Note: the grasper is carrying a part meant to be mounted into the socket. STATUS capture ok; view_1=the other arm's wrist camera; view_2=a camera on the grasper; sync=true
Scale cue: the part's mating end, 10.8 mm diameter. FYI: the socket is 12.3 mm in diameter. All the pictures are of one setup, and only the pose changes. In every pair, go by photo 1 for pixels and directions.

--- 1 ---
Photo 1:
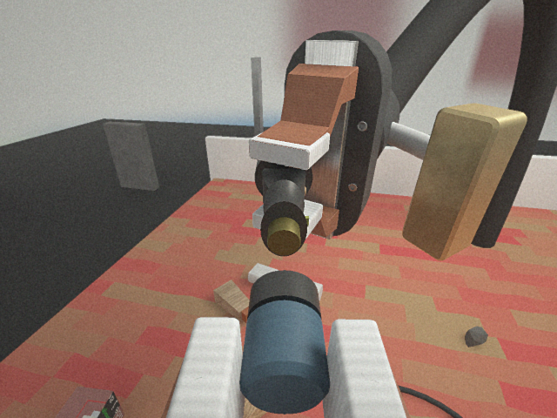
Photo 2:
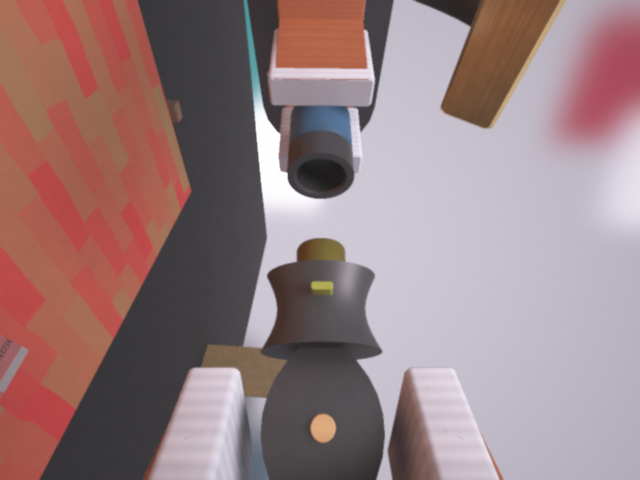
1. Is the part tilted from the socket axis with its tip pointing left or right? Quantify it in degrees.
0°
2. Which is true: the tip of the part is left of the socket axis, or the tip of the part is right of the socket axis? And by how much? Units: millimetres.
0 mm
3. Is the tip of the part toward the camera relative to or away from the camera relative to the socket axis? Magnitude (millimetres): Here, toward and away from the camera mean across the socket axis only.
0 mm
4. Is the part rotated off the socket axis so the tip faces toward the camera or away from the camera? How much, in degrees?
0°
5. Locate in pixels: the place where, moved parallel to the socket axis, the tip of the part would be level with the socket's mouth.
(284, 295)

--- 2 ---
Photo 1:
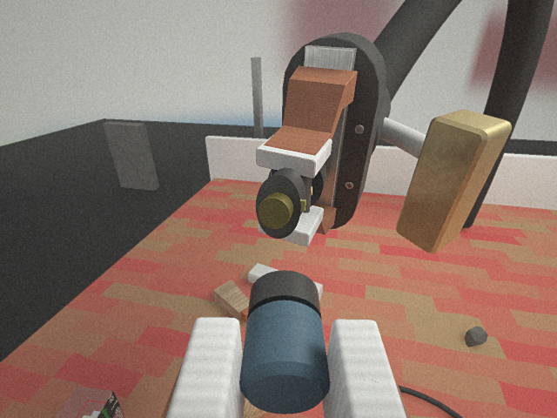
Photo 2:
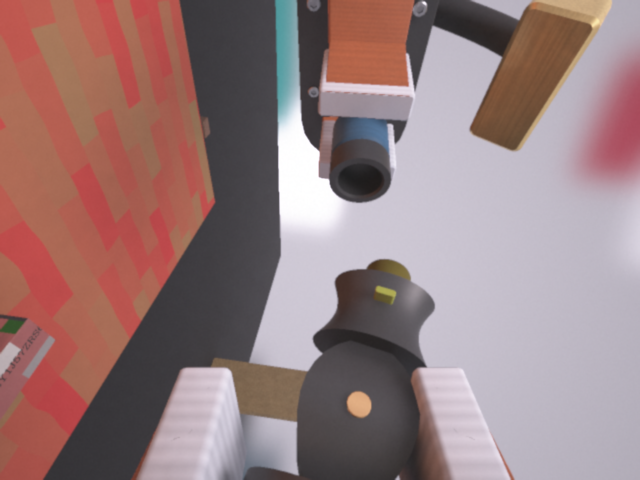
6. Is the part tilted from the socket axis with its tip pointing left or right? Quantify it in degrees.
Left, 11°
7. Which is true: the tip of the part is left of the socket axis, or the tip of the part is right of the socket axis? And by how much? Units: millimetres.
Left, 3 mm
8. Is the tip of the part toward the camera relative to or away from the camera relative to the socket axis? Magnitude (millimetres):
Toward, 7 mm
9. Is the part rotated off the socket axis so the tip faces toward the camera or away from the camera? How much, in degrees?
Toward, 15°
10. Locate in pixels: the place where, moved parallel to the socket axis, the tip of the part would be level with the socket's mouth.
(270, 273)
